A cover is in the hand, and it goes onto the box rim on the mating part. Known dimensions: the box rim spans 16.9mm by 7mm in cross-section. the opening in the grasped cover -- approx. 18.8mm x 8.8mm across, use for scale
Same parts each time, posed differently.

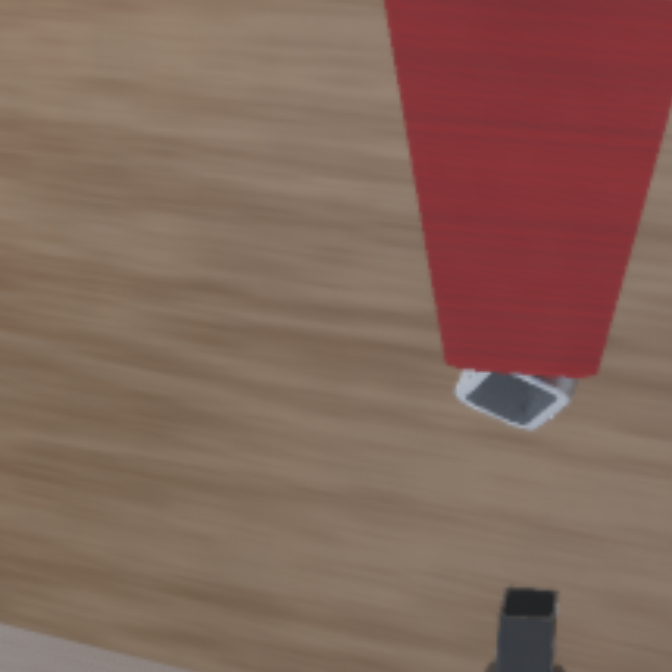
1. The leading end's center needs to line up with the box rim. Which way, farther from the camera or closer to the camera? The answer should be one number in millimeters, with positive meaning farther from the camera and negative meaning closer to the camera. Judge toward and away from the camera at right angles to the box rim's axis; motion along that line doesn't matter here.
-1.4
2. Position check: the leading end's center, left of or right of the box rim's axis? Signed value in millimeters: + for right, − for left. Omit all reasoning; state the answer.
-4.3
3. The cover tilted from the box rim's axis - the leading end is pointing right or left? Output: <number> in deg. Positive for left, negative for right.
17
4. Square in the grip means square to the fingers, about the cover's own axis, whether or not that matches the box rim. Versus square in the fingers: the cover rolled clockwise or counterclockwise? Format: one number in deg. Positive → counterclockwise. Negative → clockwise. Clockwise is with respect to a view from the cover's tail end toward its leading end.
8
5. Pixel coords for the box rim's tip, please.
[529, 602]
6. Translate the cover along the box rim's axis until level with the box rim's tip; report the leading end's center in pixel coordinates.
[496, 598]
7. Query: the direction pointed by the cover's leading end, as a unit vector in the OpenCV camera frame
[-0.34, 0.88, -0.34]

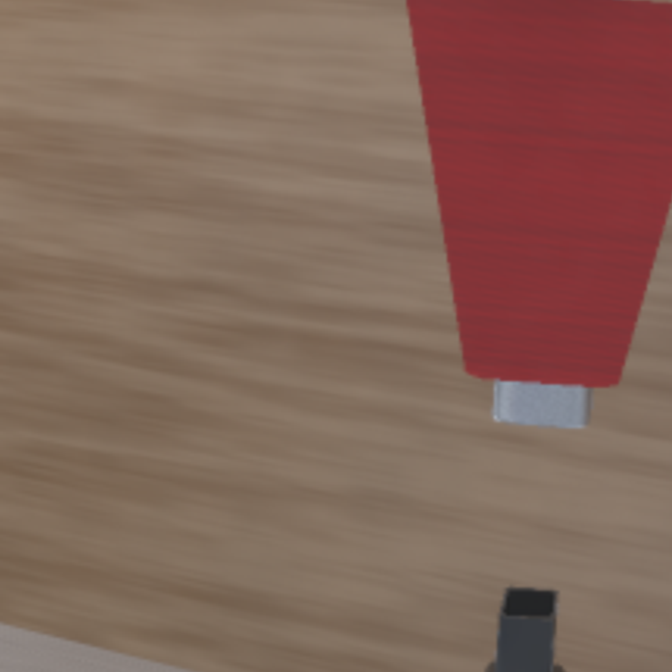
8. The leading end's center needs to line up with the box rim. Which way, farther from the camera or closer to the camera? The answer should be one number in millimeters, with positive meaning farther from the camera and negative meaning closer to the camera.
0.0
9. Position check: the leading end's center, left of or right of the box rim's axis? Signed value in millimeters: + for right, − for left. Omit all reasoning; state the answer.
0.0
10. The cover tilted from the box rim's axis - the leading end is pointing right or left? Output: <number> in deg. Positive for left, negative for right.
0
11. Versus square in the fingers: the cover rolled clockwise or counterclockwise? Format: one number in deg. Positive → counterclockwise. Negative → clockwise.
0
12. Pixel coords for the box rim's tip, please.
[529, 602]
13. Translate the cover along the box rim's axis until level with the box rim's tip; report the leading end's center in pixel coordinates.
[529, 602]
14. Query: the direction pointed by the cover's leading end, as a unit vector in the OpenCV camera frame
[-0.08, 0.99, 0.12]
